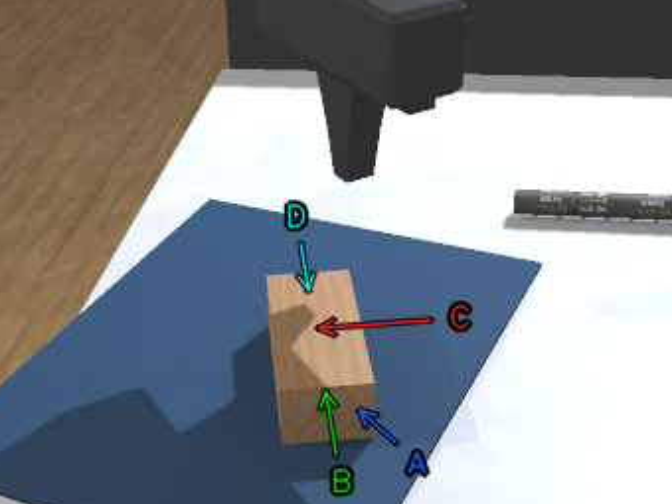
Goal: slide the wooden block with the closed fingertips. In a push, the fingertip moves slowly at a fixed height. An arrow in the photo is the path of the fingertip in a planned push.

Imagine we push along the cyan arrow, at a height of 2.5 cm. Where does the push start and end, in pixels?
From (300, 243) to (308, 290)

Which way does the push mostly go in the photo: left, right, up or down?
down

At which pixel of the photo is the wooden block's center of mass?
(317, 351)

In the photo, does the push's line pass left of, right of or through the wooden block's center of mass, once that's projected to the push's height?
Through it

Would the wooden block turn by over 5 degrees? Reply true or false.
false
